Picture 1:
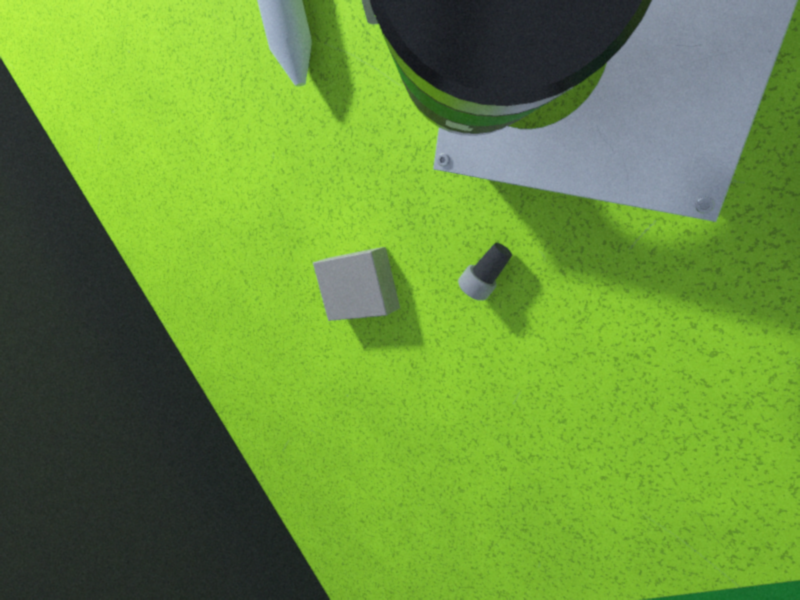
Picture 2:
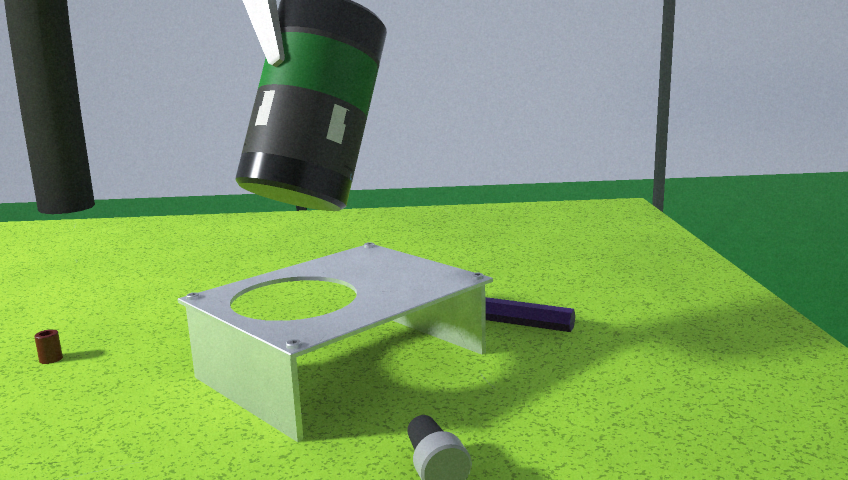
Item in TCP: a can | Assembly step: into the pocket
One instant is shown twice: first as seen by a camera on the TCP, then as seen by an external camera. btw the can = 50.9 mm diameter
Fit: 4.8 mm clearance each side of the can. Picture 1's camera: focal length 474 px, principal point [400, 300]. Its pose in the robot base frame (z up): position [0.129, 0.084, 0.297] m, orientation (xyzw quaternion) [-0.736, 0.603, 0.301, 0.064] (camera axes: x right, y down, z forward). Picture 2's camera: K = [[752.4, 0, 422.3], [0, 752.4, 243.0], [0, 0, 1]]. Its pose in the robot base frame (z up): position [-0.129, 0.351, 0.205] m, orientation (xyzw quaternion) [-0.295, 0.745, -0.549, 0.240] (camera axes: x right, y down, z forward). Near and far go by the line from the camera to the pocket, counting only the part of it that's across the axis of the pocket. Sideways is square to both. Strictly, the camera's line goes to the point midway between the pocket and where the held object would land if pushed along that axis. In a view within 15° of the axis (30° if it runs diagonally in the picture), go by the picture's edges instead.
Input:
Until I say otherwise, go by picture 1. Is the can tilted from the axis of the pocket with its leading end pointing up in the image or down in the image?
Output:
Down
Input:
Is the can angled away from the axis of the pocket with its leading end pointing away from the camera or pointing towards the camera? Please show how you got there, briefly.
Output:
Leading end at [474, 57]
50 mm back along its center line: [490, 10]
If it were straight, that would be at [397, 28]
The difference has a component of 69.7 px towards the camera
At about 3.57 px/mm, that's 69.7 / 3.57 = 19.5 mm
Its tail end leans asin(19.5 / 50) = 23° that way, so its leading end points away from the camera
Final answer: Away
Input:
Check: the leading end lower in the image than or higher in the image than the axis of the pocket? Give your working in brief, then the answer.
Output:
Leading end at [474, 57], pocket at [533, 52]
Gap along the axis ≈ 50.8 mm
Pushed straight in, it lands at [521, 74]
Its miss has a component of 25.2 px down in the image
Scale that way ≈ 2.72 px/mm
Offset = 25.2 / 2.72 = 9.3 mm
Final answer: Lower
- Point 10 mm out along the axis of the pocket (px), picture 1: [526, 48]
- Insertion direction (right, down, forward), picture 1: [0.52, -0.27, 0.81]
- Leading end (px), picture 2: [290, 197]
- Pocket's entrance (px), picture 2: [294, 296]
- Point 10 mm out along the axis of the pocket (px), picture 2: [292, 277]
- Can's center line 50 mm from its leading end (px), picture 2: [315, 92]
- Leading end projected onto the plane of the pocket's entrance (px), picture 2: [299, 302]
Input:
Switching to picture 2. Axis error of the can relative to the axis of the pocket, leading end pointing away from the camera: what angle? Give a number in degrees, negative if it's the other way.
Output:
-20
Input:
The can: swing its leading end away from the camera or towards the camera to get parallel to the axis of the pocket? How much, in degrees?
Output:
Away, 20°
